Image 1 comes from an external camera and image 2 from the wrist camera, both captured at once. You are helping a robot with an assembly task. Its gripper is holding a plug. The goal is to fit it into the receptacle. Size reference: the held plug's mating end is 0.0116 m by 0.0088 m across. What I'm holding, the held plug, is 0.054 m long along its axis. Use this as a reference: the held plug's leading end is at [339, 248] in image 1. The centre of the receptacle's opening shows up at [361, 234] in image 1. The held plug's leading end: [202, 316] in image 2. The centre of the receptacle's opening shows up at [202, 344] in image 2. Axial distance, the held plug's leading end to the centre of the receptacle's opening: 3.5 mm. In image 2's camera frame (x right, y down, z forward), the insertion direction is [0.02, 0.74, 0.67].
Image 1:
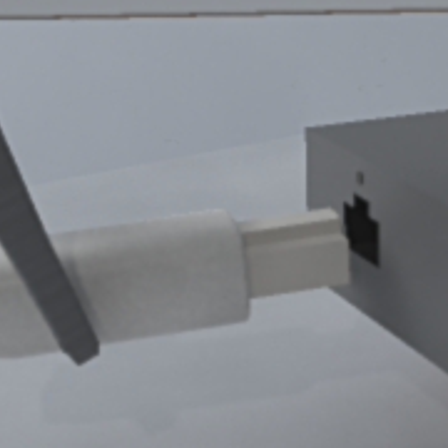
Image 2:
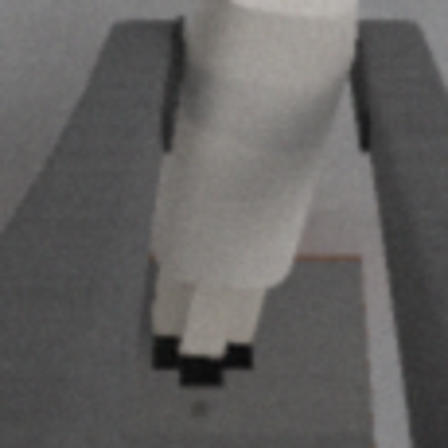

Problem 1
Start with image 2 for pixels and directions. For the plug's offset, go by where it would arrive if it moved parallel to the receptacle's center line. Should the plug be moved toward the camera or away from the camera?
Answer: toward the camera

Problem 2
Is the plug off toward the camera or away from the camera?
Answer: away from the camera

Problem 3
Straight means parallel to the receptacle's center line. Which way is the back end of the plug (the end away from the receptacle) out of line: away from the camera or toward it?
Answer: Away from the camera

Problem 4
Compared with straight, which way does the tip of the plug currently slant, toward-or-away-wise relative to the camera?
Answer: Toward the camera
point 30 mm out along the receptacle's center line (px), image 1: [164, 264]
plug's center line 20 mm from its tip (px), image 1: [203, 269]
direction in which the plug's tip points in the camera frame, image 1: [0.97, -0.15, 0.19]
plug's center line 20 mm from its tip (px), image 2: [228, 206]
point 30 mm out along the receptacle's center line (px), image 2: [192, 188]
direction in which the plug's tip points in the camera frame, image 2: [-0.16, 0.77, 0.61]
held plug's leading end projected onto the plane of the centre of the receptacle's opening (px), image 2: [203, 332]
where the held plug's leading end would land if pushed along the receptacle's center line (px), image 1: [361, 245]

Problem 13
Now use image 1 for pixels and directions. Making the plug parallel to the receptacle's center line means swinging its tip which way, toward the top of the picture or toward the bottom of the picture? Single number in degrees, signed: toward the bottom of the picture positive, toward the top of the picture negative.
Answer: 0
